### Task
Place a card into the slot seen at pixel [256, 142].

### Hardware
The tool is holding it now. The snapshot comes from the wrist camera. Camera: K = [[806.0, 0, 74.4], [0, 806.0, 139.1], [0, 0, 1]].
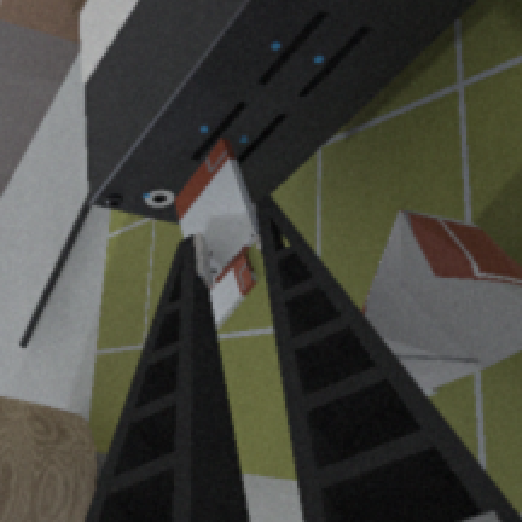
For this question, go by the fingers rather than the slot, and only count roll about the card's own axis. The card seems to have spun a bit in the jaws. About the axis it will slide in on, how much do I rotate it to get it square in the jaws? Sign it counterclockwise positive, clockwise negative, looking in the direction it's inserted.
-30°
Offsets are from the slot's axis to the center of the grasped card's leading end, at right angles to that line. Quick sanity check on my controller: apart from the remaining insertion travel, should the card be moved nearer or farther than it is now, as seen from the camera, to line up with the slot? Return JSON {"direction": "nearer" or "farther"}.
{"direction": "nearer"}
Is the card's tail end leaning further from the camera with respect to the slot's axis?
No
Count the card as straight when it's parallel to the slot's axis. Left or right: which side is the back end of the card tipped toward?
Right
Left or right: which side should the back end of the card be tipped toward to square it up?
Left
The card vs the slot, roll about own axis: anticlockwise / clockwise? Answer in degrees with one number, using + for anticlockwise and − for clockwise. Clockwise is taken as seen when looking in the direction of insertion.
-3
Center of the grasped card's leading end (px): (200, 170)
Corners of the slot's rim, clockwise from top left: (280, 112), (288, 115), (235, 170), (227, 168)
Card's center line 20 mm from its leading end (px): (217, 227)
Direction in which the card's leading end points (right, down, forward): [-0.09, -0.66, 0.74]
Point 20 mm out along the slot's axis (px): (270, 207)
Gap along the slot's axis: 3.7 mm
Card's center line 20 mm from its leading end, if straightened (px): (210, 236)
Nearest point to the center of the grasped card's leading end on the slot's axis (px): (259, 154)
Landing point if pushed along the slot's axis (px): (199, 159)
